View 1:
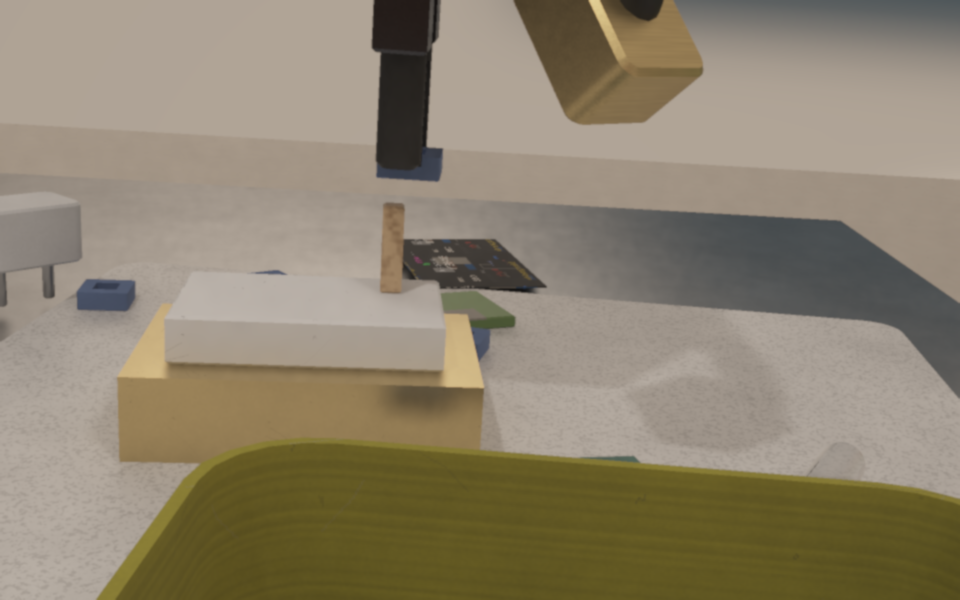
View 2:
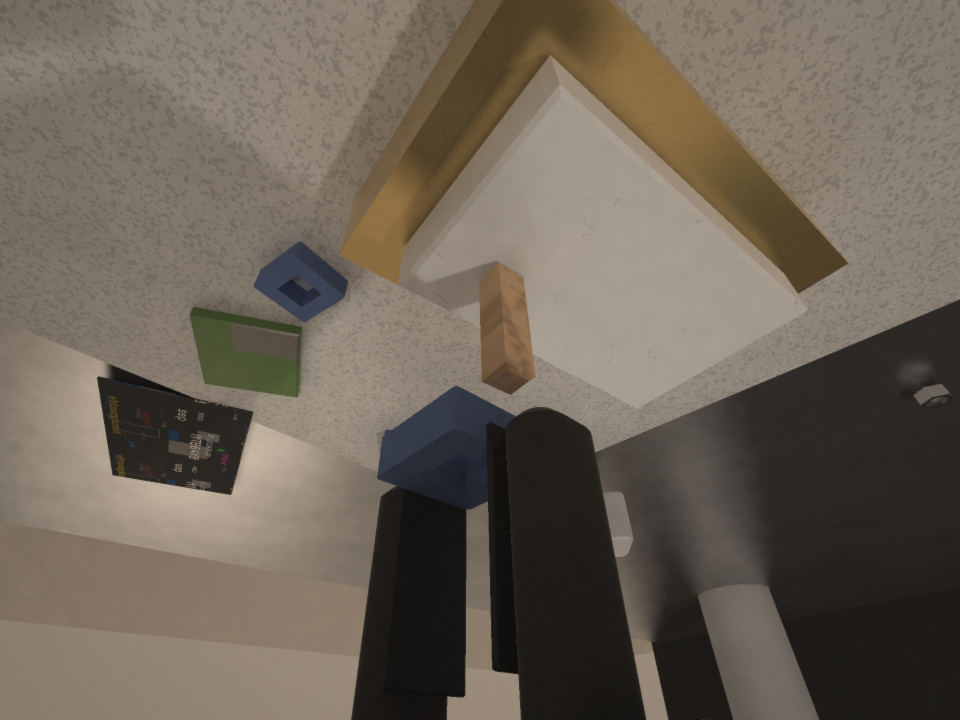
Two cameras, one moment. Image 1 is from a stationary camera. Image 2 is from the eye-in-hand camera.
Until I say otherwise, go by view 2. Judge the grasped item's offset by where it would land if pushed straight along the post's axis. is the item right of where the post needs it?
no
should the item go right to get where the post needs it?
yes
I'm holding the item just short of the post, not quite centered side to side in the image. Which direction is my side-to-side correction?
Rightward.
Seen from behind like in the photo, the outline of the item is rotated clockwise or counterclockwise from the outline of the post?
clockwise
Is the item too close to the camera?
No.
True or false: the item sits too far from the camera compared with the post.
True
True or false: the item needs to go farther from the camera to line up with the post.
False
